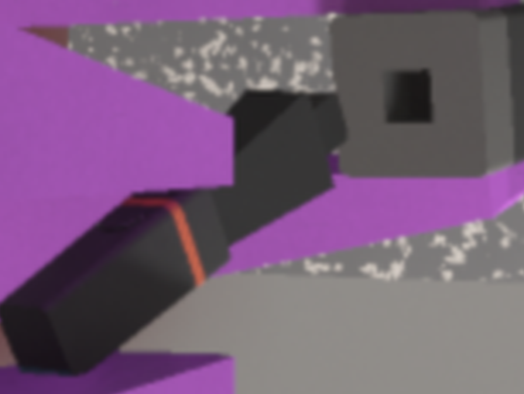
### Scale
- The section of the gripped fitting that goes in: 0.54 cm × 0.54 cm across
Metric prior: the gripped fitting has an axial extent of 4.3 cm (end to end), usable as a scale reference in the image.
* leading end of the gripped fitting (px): [326, 110]
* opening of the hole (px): [407, 96]
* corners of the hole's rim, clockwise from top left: [381, 69], [430, 69], [433, 122], [385, 123]
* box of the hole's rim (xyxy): [381, 69, 433, 123]
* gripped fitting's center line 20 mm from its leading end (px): [208, 205]
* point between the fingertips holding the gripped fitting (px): [169, 268]
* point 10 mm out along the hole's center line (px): [363, 106]
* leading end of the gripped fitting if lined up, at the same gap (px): [338, 112]
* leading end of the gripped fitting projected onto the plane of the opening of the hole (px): [395, 94]
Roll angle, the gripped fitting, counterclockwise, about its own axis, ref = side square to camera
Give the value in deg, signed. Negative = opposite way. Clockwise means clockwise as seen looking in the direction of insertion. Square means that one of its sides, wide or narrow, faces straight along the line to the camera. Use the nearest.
-32
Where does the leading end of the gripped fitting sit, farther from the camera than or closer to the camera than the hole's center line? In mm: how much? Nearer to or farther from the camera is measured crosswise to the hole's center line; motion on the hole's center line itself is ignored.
1.4 mm farther
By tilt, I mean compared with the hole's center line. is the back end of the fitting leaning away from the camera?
yes
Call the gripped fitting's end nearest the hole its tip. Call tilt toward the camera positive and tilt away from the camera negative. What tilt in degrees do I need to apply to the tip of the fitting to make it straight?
-10°
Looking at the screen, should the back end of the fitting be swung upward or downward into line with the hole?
upward
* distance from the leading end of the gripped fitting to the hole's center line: 1.5 mm
